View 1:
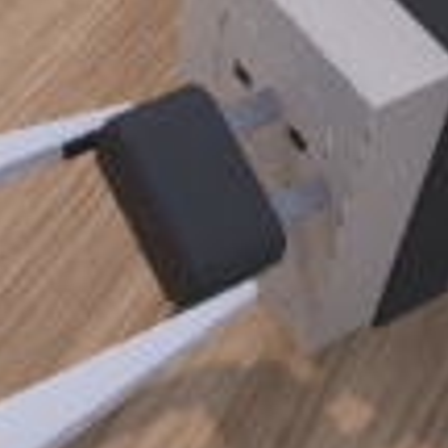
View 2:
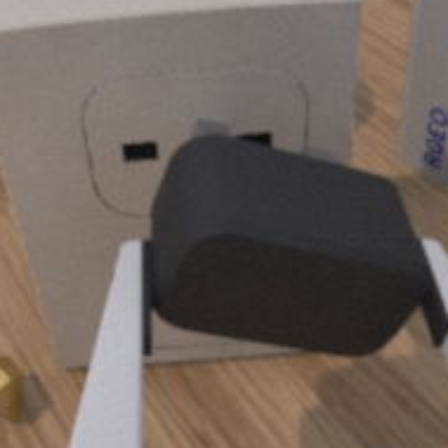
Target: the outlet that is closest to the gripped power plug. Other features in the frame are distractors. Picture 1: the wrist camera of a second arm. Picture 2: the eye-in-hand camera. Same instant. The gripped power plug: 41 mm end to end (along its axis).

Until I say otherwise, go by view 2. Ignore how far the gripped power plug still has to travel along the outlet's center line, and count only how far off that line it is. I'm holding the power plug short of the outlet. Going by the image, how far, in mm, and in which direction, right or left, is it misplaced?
12.6 mm, right
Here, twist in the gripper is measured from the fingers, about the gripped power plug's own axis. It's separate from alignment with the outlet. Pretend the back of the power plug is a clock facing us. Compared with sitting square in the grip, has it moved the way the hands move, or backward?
It has moved the way the hands move, 16.1°.
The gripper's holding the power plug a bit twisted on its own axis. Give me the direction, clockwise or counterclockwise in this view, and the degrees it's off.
Clockwise, 16.1°
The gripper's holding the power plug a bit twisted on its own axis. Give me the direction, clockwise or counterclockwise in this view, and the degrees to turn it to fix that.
Counterclockwise, 16.1°
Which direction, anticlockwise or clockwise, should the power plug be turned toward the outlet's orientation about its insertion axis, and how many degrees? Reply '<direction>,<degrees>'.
anticlockwise,22.1
